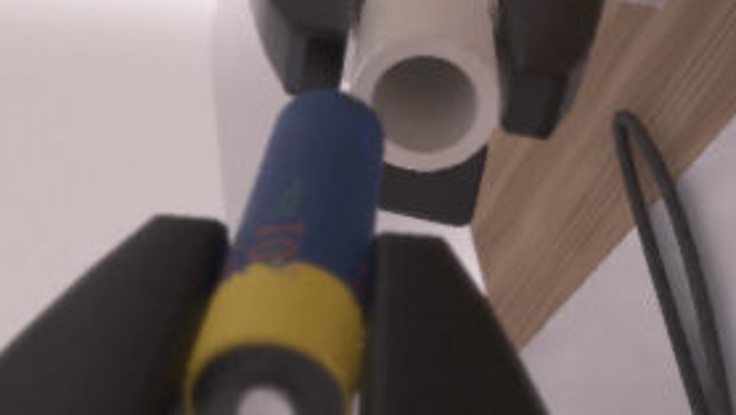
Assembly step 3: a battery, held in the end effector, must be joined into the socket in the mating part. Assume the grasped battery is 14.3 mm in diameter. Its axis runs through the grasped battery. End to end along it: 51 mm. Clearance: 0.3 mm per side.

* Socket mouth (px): [424, 105]
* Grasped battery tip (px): [329, 139]
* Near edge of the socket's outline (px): [430, 55]
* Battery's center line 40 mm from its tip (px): [285, 332]
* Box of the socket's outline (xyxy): [370, 55, 478, 153]
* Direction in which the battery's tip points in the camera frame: [0.02, -0.54, 0.84]
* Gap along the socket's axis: 10.9 mm
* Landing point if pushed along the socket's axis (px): [336, 101]
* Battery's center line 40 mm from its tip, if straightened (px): [293, 347]
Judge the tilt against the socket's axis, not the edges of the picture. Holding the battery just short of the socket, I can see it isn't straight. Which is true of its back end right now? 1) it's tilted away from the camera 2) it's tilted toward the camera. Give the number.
2
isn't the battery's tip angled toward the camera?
no
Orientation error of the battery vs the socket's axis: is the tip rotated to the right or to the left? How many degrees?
Right, 1°
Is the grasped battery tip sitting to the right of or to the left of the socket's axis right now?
Left
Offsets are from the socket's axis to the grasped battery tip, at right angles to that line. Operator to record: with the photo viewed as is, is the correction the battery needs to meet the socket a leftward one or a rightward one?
Rightward
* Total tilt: 3°
